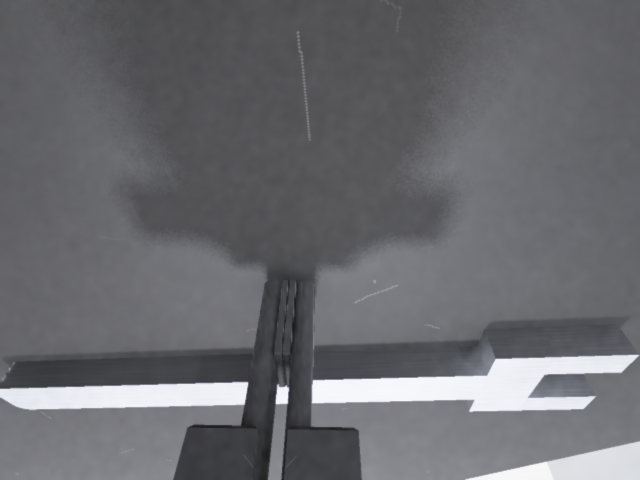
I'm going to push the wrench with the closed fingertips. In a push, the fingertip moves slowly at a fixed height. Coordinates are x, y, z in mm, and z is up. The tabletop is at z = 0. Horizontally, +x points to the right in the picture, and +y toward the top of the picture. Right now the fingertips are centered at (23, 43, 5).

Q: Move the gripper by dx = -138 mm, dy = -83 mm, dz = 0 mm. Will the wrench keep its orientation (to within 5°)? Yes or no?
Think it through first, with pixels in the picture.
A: The push goes from (290, 298) to (32, 395).
In the picture, it goes mostly left.
The center of mass is at (317, 377).
The push's line passes above the center of mass.
Pushing left, above the center of mass, turns it counterclockwise.
Answer: No
